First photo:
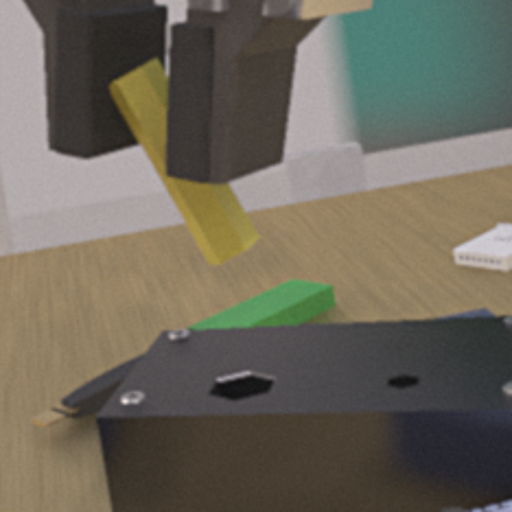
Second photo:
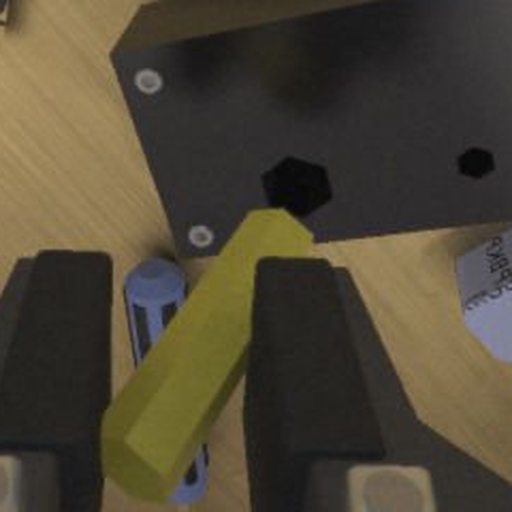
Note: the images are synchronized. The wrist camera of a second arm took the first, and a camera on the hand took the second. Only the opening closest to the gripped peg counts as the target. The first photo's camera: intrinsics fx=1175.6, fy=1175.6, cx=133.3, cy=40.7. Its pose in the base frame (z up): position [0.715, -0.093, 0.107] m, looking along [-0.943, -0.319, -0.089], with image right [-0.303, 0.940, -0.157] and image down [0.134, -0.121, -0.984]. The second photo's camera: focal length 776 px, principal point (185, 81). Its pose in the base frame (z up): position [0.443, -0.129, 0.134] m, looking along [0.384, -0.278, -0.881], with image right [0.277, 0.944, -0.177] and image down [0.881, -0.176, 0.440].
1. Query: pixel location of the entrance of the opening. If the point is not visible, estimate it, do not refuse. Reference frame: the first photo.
(242, 386)

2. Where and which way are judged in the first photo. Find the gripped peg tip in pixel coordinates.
(234, 251)

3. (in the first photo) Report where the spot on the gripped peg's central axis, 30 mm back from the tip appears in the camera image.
(154, 111)

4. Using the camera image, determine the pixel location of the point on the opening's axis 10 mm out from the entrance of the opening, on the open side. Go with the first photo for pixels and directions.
(233, 333)

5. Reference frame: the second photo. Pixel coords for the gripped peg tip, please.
(280, 236)

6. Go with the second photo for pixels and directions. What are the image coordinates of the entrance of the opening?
(296, 188)

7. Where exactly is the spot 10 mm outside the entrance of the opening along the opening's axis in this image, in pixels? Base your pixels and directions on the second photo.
(293, 223)

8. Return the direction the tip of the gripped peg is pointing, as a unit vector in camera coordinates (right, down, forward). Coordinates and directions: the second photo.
[0.50, -0.50, 0.71]

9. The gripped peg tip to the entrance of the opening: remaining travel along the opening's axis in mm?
23.1 mm

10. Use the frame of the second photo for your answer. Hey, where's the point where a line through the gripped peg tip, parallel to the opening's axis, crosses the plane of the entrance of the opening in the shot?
(289, 151)

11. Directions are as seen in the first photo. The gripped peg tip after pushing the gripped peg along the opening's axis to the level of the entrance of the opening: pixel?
(253, 370)

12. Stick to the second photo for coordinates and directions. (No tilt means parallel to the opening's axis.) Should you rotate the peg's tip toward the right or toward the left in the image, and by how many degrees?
Toward the left, 20°

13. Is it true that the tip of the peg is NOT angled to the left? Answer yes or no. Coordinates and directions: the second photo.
yes

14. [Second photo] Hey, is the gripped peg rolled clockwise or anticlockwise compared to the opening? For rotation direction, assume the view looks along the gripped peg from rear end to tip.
clockwise

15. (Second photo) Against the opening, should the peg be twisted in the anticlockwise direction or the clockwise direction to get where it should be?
anticlockwise

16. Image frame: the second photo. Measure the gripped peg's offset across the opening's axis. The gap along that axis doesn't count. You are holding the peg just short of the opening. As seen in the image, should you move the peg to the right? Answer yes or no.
Yes

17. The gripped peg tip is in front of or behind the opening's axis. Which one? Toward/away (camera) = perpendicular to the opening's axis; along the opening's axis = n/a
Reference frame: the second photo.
in front

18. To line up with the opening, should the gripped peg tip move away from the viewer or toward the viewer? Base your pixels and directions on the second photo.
away

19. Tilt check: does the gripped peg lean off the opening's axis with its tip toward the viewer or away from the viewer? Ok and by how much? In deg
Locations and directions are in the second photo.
toward, 8°
